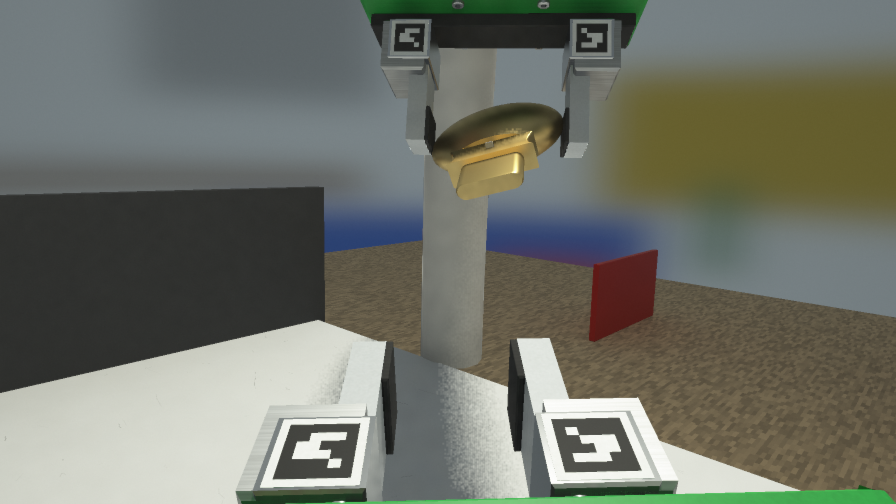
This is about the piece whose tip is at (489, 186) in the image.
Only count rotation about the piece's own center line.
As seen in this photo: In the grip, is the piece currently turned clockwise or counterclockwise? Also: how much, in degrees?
17° counterclockwise
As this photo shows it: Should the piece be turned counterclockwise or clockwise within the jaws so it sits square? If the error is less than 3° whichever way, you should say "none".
Clockwise
